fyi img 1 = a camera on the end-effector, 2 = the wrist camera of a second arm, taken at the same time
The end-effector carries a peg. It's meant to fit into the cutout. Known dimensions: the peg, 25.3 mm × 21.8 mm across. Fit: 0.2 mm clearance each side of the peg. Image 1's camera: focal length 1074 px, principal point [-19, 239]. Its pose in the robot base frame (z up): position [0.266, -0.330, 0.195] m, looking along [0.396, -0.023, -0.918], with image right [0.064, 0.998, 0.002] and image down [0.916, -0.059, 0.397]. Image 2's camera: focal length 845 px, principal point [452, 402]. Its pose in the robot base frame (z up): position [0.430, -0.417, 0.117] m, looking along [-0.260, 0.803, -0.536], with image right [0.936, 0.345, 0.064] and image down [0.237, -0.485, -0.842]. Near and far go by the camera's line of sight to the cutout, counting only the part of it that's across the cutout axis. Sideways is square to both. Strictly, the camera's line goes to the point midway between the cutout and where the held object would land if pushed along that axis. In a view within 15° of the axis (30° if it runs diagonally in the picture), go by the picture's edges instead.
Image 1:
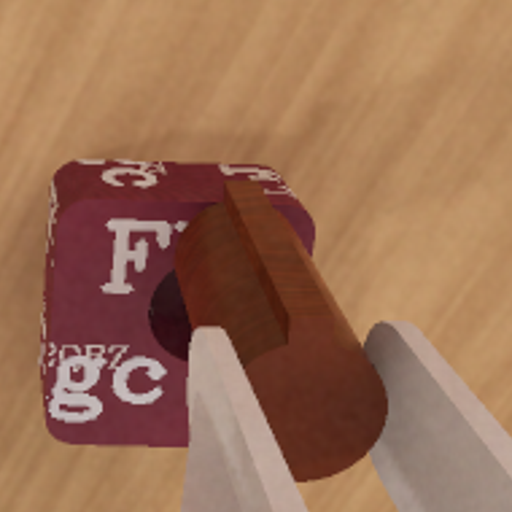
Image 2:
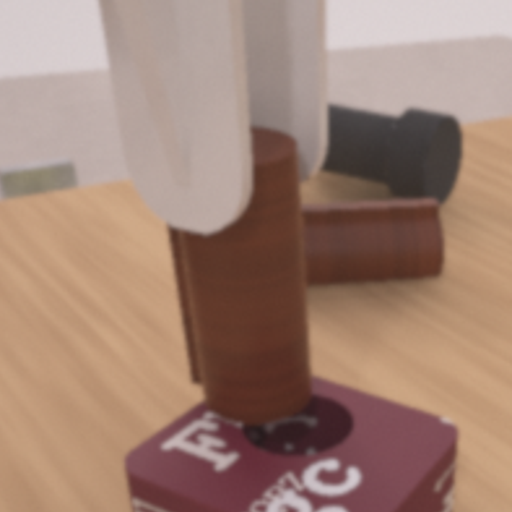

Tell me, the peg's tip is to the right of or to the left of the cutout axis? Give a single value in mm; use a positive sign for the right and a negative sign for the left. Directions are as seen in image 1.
+8.4
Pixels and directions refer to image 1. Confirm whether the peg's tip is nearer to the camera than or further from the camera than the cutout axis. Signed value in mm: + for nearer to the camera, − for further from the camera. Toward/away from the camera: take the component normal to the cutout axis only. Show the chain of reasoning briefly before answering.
Image 1: leading end at [236, 256], cutout at [209, 311]
Image 2: leading end at [258, 392], cutout at [298, 423]
Let g be the gap along the axis, d the offset away from image 1's camera, and s the offset to the right in image 1
s ≈ 8.4 mm
In image 1 it looks -7.1 mm out along the axis: 0.49 g + 0.87 d - 0.04 s = -7.1
In image 2 it looks 6.5 mm out along the axis: 0.83 g - 0.06 d + 0.56 s = 6.5
Solving: g = 1.5 mm, d = -8.6 mm
Final answer: +8.6
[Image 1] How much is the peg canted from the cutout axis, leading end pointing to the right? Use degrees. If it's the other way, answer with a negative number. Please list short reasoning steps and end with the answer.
Leading end at [236, 256]
50 mm back along its center line: [302, 409]
If it were straight, that would be at [318, 411]
The difference has a component of 14.4 px to the left
At about 7.66 px/mm, that's 14.4 / 7.66 = 1.9 mm
Its tail end leans asin(1.9 / 50) = 2° that way, so its leading end points to the right
Final answer: +2
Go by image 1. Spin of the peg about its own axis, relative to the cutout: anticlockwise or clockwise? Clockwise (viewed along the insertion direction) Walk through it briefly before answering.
Across its leading end, its midline runs from [174, 258] to [298, 255]
Matched to the cutout, that would run from [174, 253] to [297, 259]
So it's rolled about 4° anticlockwise
Final answer: anticlockwise
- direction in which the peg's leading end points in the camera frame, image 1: [0.04, -0.39, 0.92]
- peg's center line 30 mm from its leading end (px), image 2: [244, 258]
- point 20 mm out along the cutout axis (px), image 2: [294, 333]
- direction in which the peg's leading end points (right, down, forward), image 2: [-0.04, 0.82, 0.57]
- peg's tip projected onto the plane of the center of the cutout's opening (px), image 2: [259, 399]
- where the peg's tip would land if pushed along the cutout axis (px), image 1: [234, 253]
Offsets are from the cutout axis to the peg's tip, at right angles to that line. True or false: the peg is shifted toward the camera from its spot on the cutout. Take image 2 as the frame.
False
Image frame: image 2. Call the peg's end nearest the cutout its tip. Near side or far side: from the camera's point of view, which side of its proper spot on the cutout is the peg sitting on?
Far side
